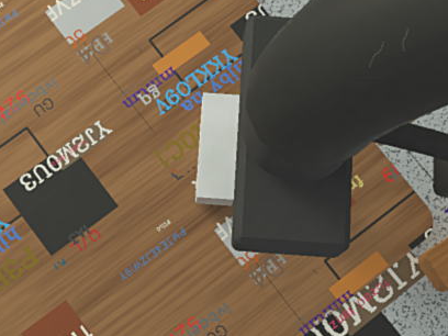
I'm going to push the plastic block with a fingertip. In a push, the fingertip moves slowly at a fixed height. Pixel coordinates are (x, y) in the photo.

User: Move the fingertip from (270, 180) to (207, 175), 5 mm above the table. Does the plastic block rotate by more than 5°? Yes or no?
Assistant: Yes
